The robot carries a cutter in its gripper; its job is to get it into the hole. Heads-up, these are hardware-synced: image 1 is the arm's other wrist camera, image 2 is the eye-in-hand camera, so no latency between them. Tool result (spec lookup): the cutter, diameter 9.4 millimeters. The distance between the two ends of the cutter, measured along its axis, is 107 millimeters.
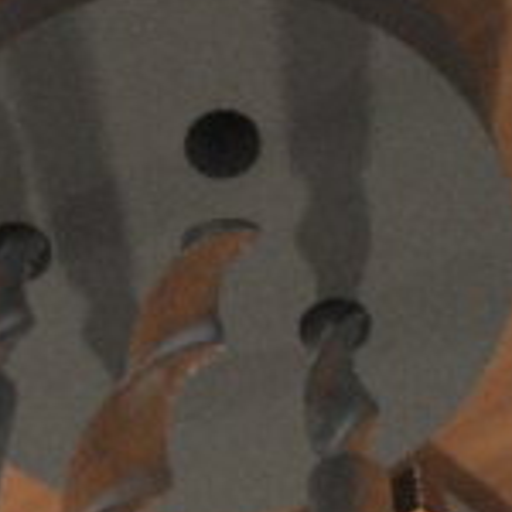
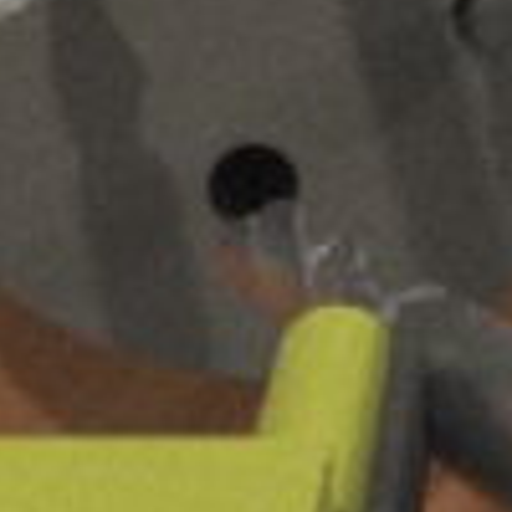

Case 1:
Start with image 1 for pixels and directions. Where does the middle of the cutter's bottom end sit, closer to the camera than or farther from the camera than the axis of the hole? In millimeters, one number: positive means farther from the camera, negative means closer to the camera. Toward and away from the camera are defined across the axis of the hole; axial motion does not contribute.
-1.4
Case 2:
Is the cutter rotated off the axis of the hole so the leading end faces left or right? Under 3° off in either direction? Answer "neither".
right
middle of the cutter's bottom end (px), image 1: [220, 235]
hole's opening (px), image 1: [222, 144]
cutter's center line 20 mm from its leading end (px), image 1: [180, 331]
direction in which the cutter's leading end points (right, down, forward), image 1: [0.34, -0.59, 0.73]
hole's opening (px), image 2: [253, 188]
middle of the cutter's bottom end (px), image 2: [257, 238]
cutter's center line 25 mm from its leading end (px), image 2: [318, 281]
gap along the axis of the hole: 25.4 mm
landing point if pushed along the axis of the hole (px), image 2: [253, 201]
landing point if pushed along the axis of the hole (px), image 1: [224, 134]
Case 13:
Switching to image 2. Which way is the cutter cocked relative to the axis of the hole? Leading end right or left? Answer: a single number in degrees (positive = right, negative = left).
-10
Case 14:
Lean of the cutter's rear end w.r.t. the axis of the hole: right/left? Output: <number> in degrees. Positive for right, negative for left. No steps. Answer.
+10
